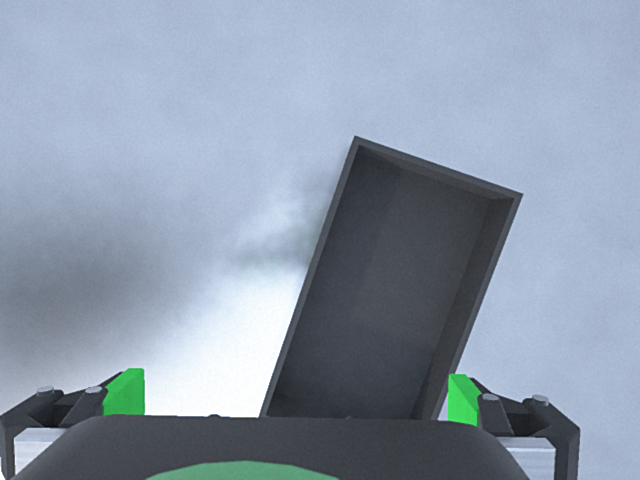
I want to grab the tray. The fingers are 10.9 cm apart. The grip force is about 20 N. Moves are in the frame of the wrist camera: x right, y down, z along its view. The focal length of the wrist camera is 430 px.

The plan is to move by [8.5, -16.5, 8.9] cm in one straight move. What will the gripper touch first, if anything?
Nothing

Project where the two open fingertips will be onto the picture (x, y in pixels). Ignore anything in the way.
[358, 46] and [551, 48]

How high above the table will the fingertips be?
3.0 cm

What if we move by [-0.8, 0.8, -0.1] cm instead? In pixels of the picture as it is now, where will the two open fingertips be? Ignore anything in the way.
[122, 413] and [426, 419]

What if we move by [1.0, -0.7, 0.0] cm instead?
[174, 372] and [476, 377]

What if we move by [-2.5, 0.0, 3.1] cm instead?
[116, 366] and [368, 370]

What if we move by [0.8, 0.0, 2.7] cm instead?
[190, 369] and [448, 374]

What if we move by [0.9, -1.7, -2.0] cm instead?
[147, 359] and [493, 365]

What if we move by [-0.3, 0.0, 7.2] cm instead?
[195, 343] and [402, 346]

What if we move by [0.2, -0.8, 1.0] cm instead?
[162, 361] and [446, 366]

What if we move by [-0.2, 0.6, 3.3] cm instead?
[171, 378] and [421, 383]
